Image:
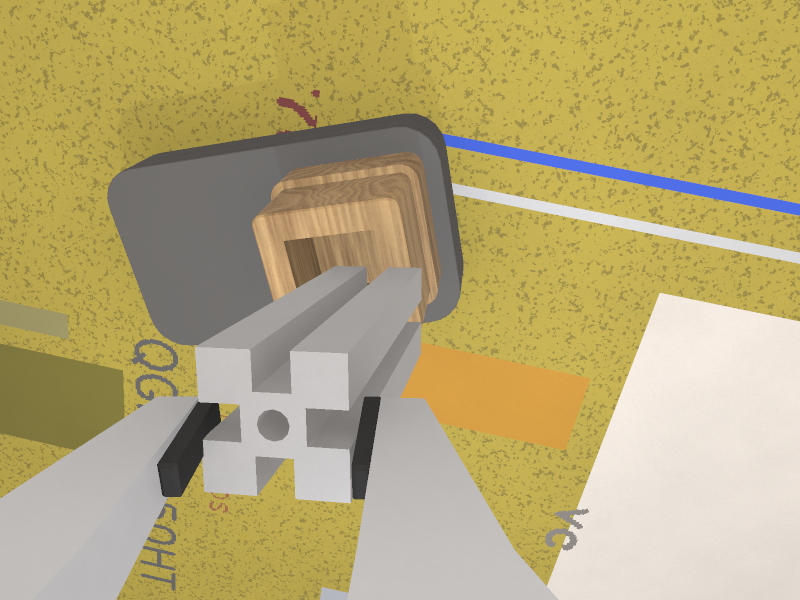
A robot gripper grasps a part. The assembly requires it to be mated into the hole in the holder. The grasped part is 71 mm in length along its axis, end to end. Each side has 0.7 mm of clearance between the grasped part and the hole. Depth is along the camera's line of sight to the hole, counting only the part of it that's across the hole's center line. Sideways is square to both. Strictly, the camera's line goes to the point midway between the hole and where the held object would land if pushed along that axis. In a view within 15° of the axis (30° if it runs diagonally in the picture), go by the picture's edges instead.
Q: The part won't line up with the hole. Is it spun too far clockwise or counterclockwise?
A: It's spun 8° too far clockwise.
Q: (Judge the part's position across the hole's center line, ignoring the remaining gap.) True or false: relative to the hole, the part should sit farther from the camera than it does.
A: False
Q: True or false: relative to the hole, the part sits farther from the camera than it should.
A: True
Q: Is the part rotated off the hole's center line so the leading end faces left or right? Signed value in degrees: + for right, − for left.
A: 7
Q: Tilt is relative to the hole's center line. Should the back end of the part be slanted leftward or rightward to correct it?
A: It should be slanted rightward.
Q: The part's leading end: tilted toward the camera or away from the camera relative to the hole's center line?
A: Away
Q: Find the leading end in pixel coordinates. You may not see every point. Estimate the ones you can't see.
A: (378, 309)
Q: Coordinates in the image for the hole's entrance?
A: (338, 278)
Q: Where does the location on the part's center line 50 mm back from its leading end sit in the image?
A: (318, 375)
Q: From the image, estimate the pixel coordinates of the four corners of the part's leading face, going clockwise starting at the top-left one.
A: (335, 266), (421, 267), (421, 353), (337, 349)
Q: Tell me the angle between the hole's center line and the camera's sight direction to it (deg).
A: 28°
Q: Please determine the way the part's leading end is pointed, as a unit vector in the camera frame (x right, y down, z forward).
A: [0.16, -0.20, 0.97]
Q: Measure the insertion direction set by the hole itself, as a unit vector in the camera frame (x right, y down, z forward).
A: [0.13, -0.44, 0.89]
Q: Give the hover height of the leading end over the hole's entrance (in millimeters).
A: 3.1 mm
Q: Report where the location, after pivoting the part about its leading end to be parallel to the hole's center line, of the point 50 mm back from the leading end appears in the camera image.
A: (328, 447)
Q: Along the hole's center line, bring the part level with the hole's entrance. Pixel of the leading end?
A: (380, 303)
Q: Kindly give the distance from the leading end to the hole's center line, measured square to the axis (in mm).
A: 11.6 mm
